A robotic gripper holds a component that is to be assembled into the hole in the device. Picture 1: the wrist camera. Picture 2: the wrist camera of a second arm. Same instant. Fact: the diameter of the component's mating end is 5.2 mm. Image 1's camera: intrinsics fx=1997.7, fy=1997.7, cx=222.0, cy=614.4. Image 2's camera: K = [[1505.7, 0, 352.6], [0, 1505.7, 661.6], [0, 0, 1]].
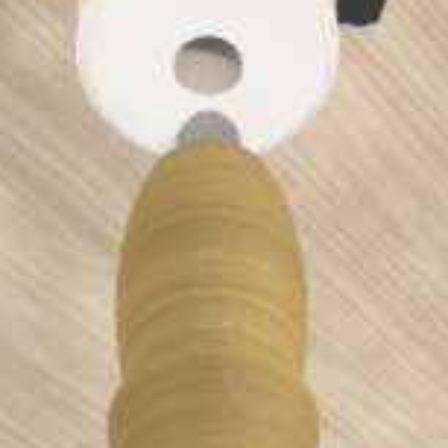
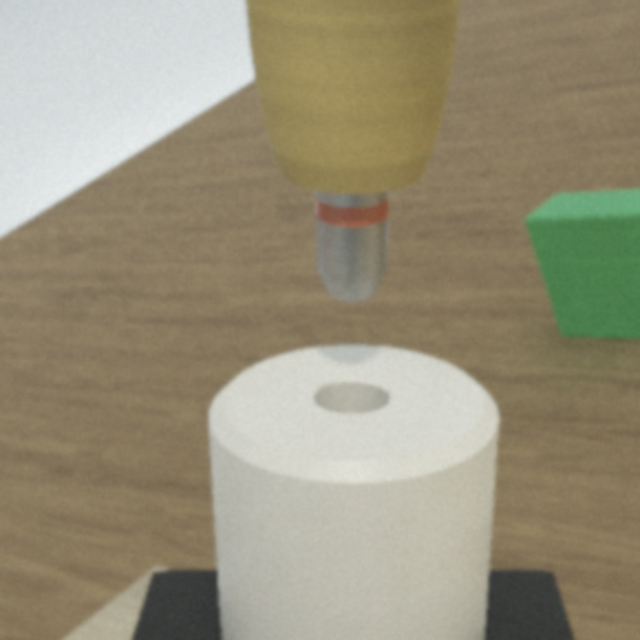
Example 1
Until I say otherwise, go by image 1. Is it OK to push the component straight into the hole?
Yes. It's lined up and straight, so guide it straight in.
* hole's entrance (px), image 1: x=207, y=67
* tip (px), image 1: x=208, y=126
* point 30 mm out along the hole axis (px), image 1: x=211, y=294
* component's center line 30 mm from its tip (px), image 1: x=212, y=369
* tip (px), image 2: x=352, y=292
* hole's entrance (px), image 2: x=351, y=396
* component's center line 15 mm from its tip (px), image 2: x=352, y=85
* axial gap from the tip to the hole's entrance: 8.5 mm
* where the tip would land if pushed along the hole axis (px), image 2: x=351, y=396
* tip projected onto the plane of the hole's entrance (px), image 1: x=207, y=67
